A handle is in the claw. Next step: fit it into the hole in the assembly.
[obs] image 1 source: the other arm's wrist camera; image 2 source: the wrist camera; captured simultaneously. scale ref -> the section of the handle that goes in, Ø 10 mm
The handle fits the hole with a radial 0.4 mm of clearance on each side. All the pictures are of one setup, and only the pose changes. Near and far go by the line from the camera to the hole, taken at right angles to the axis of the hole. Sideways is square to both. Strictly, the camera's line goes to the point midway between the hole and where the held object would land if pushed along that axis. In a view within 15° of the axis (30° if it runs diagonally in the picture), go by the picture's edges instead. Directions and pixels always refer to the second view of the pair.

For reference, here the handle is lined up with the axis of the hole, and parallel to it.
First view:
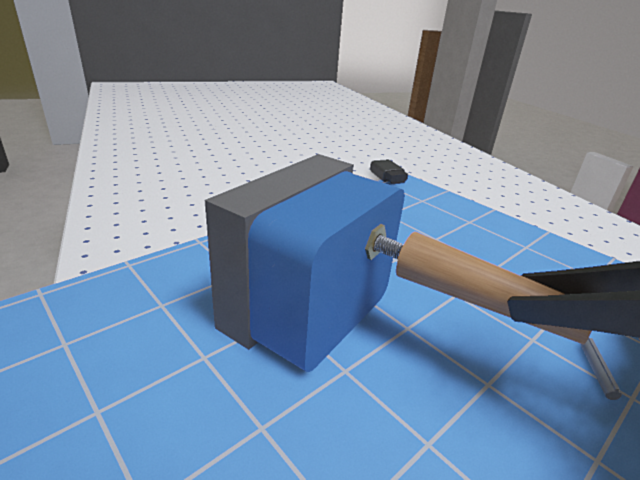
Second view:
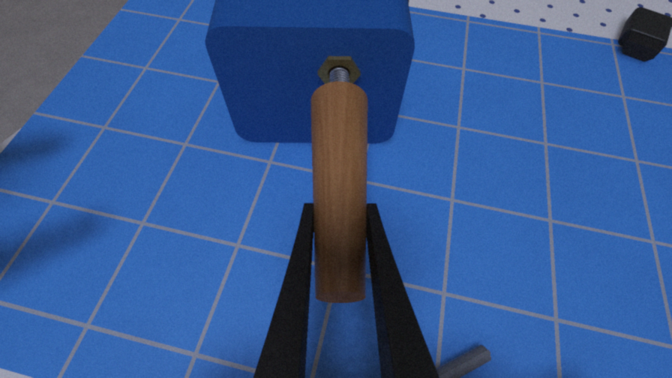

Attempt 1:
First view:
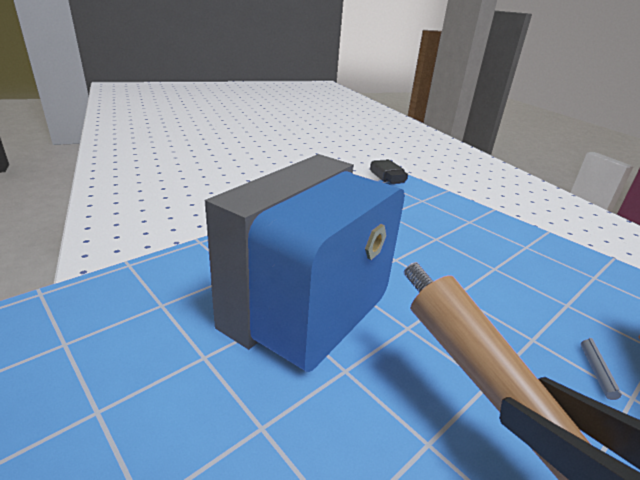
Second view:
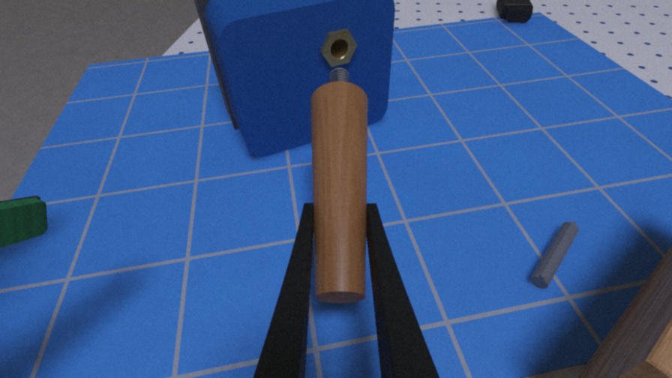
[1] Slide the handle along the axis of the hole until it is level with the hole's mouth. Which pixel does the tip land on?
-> (319,53)
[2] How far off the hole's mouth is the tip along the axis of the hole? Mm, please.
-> 26.3 mm

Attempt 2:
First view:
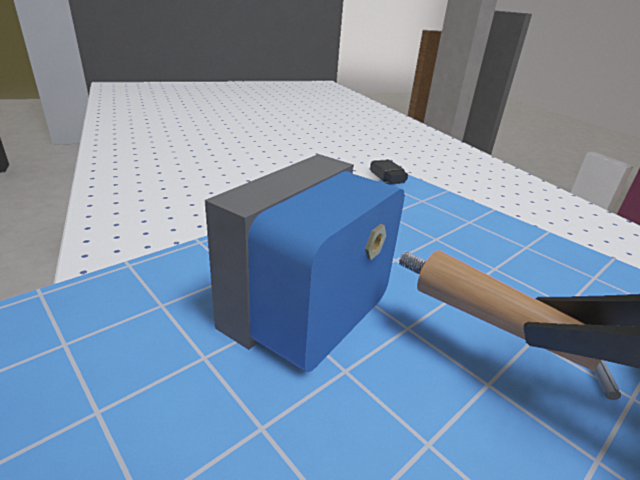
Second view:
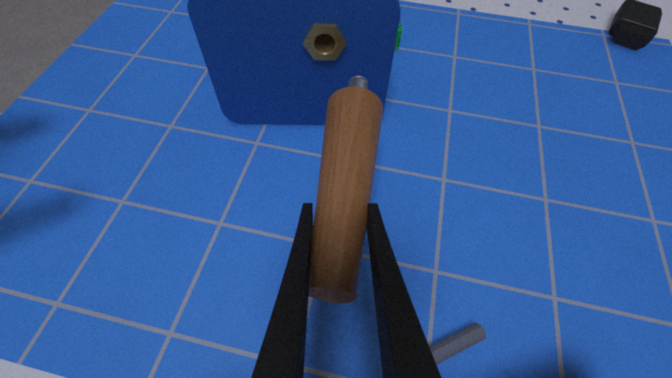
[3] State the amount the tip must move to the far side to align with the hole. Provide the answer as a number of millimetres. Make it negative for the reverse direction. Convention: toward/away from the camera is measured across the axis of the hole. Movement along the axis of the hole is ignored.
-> -15.4
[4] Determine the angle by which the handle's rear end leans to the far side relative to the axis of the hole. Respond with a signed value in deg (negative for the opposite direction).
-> 0
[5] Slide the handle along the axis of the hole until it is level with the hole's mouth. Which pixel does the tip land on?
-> (357,69)
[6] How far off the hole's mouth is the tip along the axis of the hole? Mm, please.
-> 10.7 mm

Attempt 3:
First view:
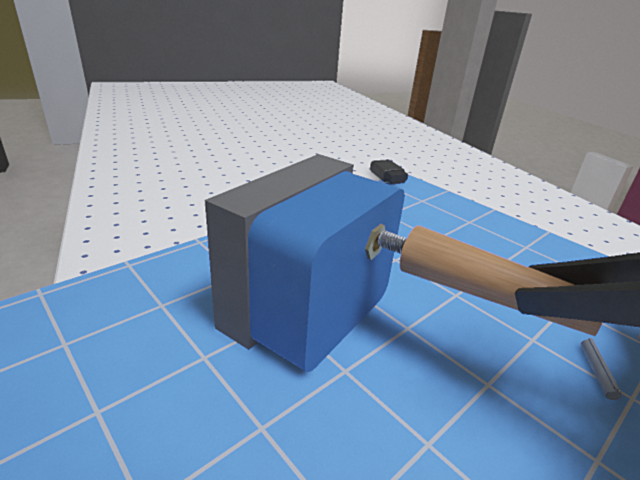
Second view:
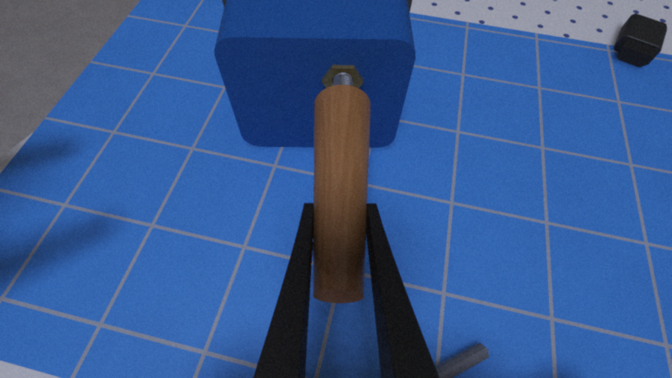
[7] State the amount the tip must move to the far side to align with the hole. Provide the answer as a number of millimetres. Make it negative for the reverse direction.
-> 3.8
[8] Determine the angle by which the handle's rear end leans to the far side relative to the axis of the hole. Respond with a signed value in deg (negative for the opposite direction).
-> -2
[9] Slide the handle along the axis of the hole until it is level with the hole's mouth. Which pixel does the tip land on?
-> (342,77)
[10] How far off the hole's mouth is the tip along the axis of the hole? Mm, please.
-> 2.0 mm

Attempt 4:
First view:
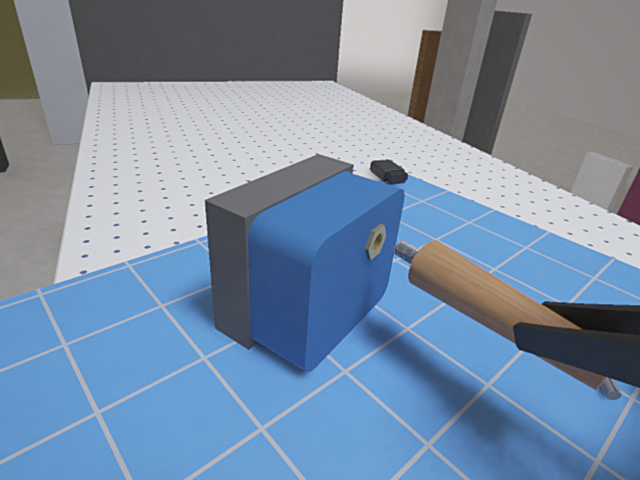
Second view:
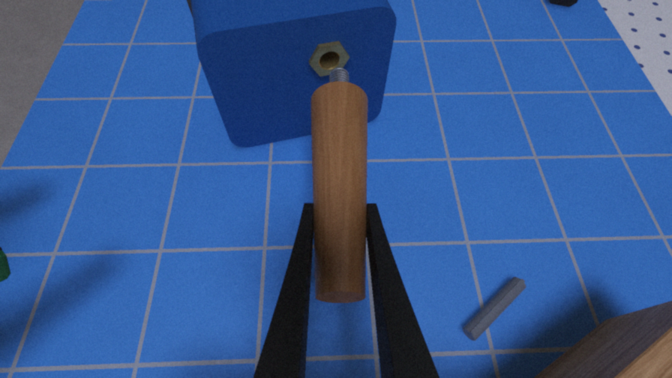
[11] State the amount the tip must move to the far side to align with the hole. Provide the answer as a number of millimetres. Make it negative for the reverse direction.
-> 1.0
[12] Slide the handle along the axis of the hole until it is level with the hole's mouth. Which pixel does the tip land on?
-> (332,58)
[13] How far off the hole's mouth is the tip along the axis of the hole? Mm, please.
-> 12.6 mm

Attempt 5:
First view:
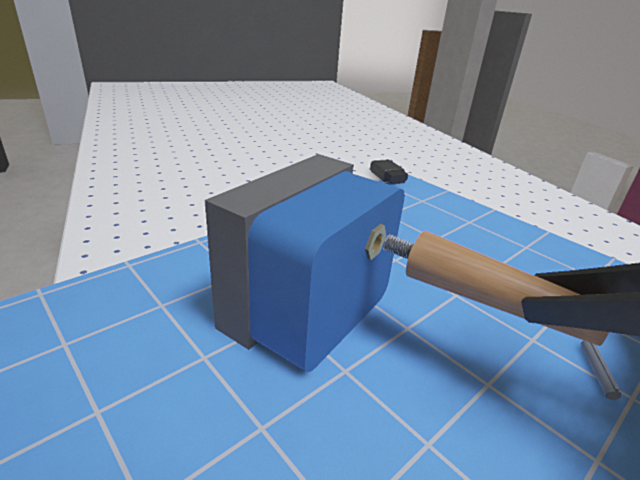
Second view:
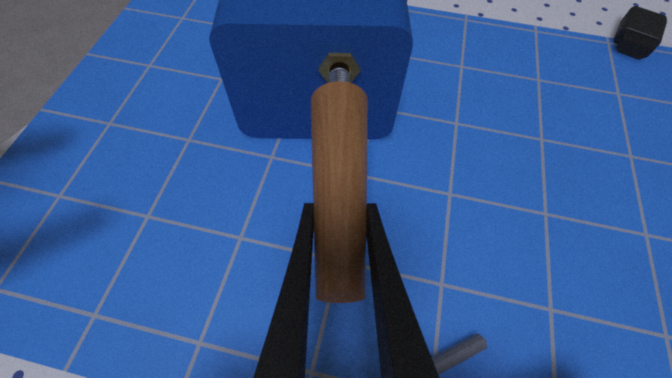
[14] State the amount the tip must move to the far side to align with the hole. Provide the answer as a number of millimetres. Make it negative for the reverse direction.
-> 2.8
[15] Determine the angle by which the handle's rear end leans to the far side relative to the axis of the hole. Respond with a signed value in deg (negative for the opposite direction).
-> 0
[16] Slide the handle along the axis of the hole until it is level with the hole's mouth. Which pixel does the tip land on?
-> (339,66)
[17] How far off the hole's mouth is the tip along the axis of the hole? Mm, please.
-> 5.7 mm
